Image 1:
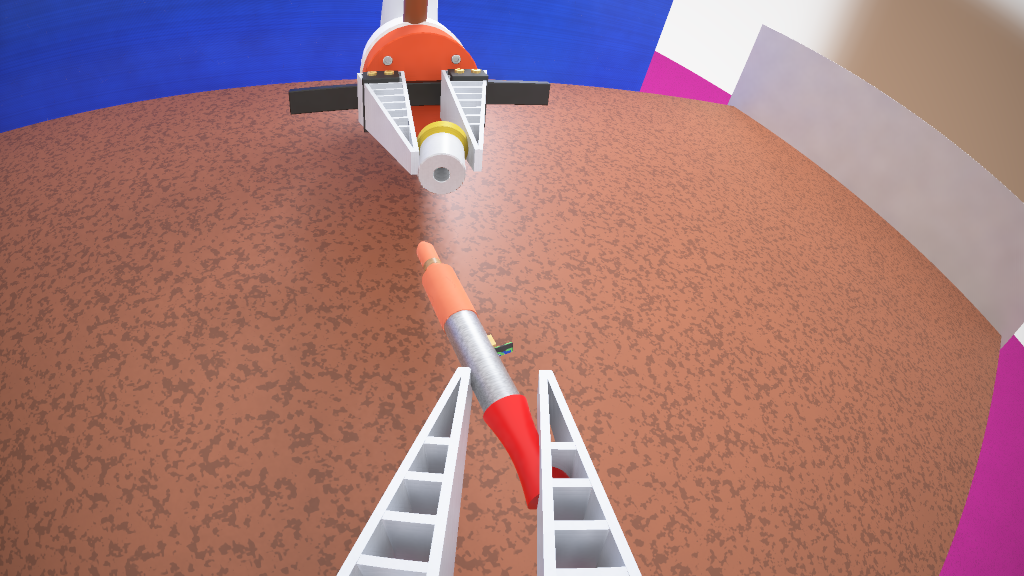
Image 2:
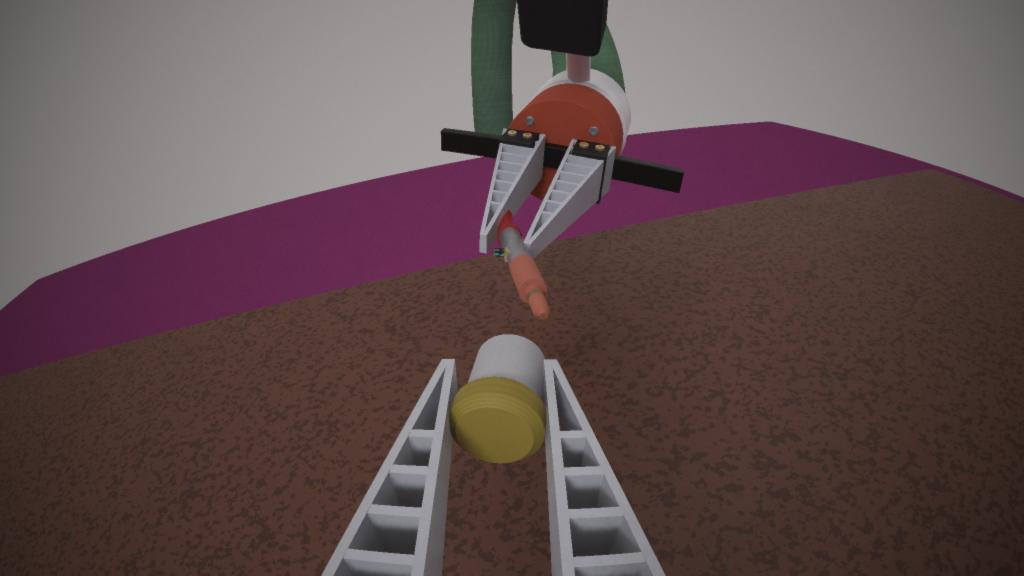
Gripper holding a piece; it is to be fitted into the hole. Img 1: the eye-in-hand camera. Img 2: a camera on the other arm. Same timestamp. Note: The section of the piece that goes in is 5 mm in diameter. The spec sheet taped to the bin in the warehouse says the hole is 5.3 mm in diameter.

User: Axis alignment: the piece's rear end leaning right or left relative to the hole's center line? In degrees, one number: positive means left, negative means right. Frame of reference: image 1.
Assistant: -18
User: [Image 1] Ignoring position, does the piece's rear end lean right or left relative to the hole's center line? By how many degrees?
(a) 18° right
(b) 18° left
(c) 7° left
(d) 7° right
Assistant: a
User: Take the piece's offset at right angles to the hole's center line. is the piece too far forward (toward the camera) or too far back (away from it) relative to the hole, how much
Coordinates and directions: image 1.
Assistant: too far back, 5.1 mm
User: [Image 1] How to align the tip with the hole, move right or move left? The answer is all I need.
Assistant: Right
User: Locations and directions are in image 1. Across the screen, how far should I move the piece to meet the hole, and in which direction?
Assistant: 5.1 mm to the right
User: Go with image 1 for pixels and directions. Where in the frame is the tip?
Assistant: (422, 244)
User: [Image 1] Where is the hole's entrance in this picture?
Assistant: (441, 174)
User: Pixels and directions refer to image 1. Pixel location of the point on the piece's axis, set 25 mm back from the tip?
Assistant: (451, 304)
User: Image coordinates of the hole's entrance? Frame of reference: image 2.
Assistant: (511, 362)
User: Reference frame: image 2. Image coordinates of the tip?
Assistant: (543, 316)
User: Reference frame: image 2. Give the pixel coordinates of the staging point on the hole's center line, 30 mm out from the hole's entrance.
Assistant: (525, 299)
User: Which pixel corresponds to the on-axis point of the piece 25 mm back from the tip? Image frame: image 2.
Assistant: (526, 275)
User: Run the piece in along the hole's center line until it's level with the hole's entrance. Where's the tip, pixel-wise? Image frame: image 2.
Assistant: (533, 381)
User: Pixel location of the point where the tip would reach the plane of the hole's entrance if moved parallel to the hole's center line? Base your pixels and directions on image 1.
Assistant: (425, 188)
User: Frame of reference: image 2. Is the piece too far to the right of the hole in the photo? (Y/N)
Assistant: Y
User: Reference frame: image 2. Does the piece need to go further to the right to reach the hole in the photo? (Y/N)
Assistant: N
